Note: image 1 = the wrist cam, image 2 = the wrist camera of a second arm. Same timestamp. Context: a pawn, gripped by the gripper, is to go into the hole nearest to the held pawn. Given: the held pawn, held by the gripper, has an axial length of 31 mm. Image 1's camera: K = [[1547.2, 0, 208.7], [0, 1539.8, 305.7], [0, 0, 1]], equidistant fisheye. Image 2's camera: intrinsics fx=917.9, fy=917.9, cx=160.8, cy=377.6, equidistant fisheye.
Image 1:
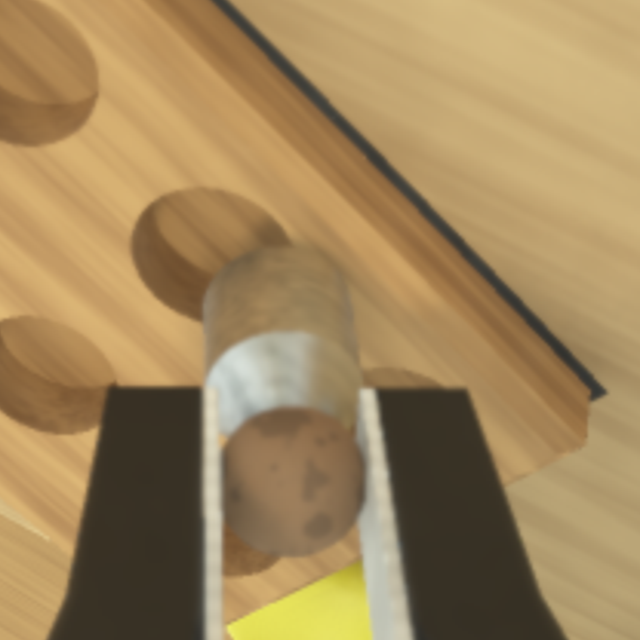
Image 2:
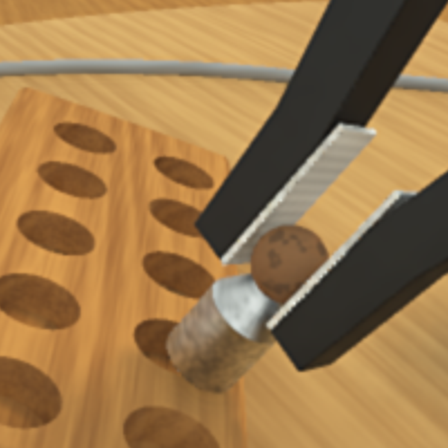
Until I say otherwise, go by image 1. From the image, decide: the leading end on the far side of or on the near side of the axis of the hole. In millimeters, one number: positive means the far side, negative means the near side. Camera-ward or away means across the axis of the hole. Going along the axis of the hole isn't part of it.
0
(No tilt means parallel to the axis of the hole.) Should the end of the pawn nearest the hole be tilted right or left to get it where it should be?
right
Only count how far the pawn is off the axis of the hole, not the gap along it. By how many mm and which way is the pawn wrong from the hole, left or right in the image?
7 mm right
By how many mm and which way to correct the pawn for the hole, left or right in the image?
7 mm left
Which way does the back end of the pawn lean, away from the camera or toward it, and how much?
Toward the camera, 7 degrees.
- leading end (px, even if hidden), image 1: (277, 305)
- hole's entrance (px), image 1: (213, 258)
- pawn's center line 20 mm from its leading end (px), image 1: (288, 440)
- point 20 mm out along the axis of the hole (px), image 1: (159, 394)
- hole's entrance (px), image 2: (177, 347)
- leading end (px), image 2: (199, 361)
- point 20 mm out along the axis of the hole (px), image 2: (220, 254)
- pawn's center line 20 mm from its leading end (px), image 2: (270, 286)
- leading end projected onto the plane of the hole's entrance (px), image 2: (193, 373)
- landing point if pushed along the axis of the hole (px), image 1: (283, 287)
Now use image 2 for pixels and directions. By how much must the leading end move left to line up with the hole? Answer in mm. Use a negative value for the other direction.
+5
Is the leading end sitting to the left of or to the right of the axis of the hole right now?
right
